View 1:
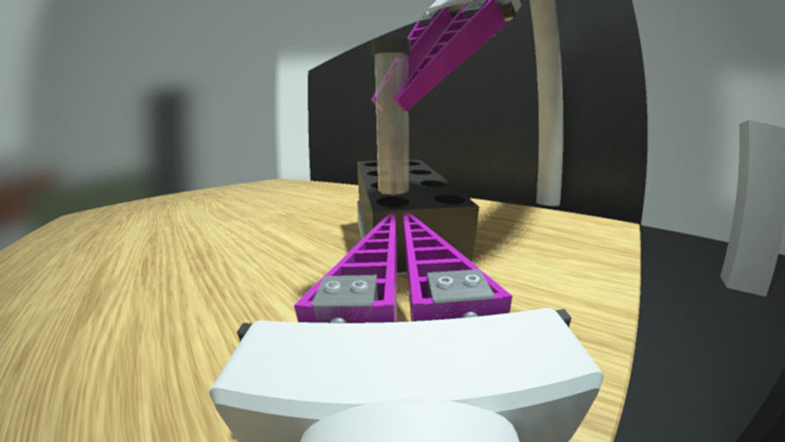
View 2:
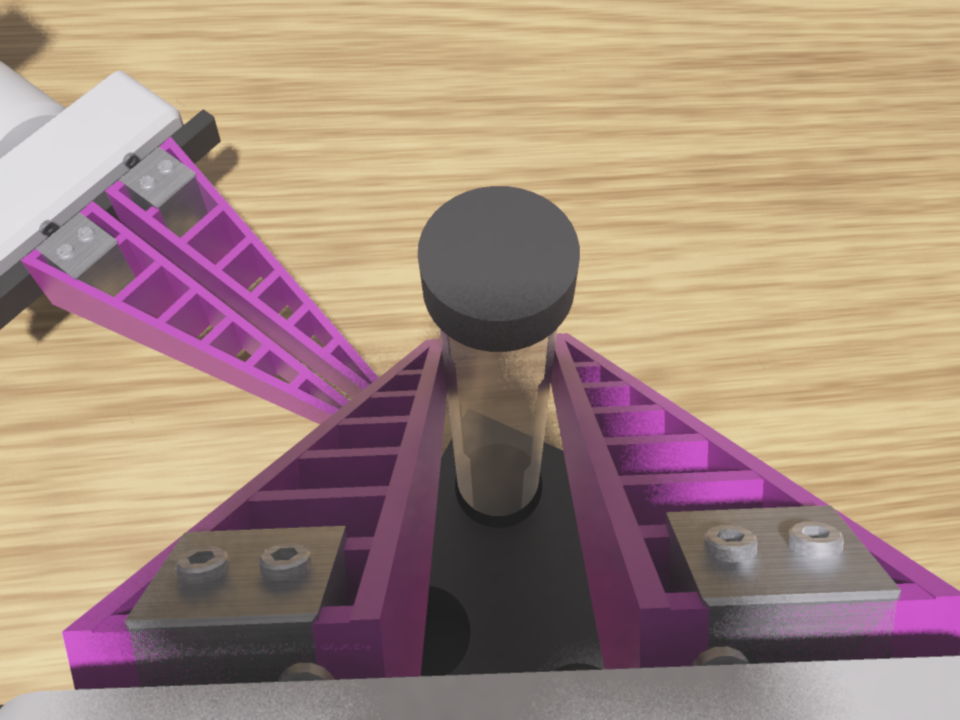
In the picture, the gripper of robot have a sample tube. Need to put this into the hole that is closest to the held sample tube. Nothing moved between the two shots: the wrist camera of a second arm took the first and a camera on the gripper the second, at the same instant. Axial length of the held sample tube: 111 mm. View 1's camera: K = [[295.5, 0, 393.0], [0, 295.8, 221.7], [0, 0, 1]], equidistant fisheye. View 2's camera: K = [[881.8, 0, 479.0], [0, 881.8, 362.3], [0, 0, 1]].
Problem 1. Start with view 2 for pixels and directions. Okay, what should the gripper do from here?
It's lined up and straight, so guide it straight in.
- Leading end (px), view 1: (393, 190)
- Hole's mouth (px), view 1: (392, 201)
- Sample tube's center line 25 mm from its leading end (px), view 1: (393, 158)
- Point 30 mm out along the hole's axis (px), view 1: (393, 162)
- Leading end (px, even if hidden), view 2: (498, 477)
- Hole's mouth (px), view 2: (498, 485)
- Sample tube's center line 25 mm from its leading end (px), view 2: (498, 444)
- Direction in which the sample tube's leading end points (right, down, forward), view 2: [0.02, 0.46, 0.89]
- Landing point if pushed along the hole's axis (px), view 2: (498, 487)
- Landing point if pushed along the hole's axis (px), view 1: (393, 201)
